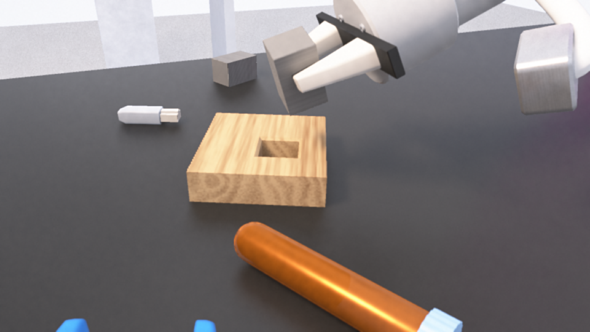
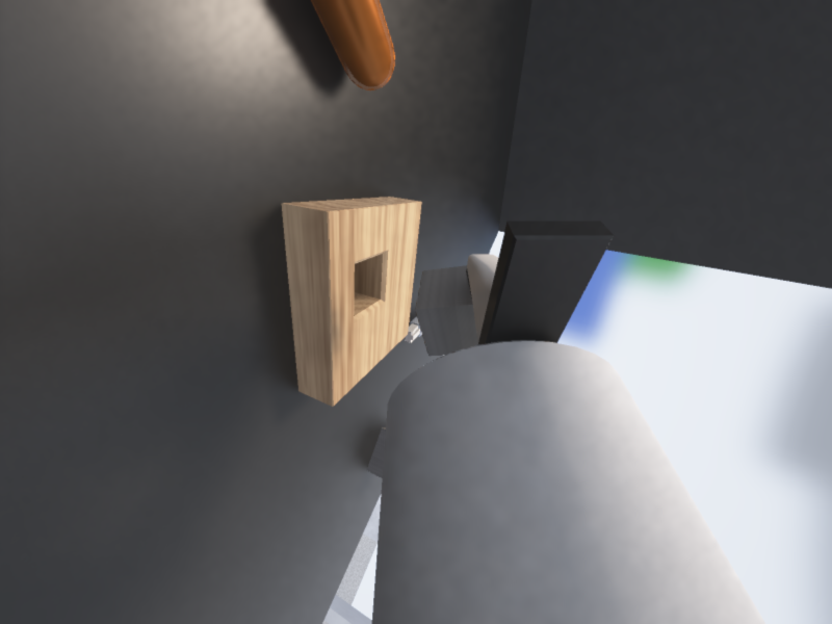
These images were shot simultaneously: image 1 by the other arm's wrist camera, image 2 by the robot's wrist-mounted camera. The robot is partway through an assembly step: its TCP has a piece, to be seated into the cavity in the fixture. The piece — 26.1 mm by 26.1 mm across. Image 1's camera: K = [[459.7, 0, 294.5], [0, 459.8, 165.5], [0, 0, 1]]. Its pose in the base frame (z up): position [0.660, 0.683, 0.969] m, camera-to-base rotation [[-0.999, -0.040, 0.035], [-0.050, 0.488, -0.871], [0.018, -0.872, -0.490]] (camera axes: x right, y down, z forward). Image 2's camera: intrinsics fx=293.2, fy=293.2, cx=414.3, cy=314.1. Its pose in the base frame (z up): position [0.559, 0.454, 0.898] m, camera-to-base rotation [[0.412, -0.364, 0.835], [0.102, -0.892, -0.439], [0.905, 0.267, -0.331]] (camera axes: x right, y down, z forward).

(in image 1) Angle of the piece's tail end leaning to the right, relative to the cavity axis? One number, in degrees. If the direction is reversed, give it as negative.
-14
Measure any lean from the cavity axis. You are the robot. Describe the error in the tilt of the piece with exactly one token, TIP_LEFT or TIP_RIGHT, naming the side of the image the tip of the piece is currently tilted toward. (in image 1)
TIP_RIGHT
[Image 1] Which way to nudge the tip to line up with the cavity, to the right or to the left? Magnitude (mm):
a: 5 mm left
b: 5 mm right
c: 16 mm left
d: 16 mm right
c
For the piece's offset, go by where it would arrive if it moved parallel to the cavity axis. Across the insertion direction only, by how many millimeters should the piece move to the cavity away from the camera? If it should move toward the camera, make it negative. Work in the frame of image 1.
+2 mm
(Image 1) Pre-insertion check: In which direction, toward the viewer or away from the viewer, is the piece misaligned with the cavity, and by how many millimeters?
Toward the viewer, 2 mm
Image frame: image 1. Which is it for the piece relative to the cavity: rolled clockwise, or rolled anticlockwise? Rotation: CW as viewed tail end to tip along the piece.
anticlockwise
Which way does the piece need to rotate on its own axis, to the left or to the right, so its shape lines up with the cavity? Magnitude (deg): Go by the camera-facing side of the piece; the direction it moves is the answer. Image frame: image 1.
left, 19 degrees
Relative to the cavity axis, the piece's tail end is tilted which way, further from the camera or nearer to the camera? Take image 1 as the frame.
nearer
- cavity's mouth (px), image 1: (279, 146)
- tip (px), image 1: (303, 98)
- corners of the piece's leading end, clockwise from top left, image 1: (279, 95), (314, 82), (327, 101), (290, 116)
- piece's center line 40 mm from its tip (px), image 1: (289, 45)
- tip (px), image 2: (425, 312)
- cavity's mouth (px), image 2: (371, 284)
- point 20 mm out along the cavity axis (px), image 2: (406, 294)
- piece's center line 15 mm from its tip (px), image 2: (460, 309)
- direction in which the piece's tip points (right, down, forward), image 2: [-0.97, 0.08, 0.25]
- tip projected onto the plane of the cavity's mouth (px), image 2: (354, 292)
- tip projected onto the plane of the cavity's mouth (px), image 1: (301, 148)
